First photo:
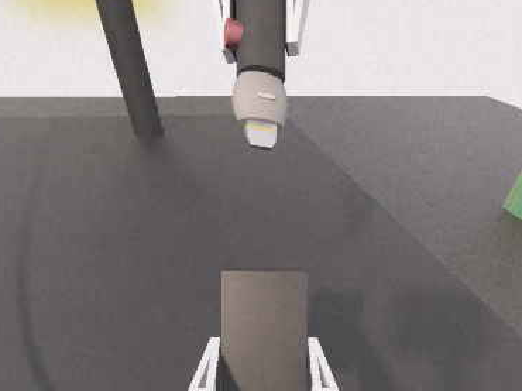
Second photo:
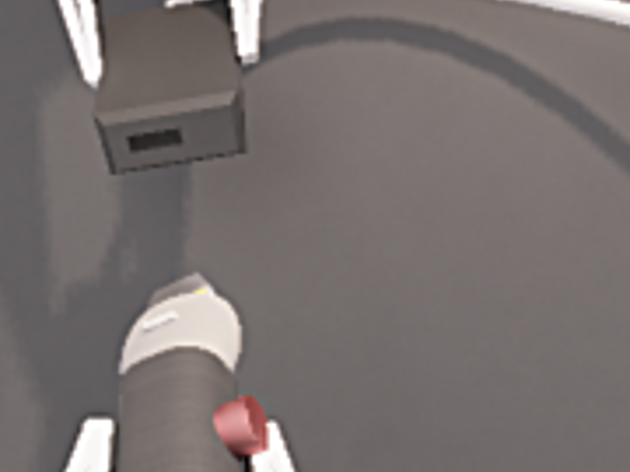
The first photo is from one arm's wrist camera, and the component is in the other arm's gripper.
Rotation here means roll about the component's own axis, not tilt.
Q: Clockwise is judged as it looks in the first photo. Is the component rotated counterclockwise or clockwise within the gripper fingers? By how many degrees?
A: Clockwise, 30 degrees
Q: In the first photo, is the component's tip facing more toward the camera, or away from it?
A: Toward
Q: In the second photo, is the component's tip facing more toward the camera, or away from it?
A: Away
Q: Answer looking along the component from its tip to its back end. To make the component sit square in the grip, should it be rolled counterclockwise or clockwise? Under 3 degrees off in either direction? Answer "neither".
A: Counterclockwise
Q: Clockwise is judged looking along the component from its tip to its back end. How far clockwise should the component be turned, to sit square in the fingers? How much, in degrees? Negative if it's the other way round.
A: -30
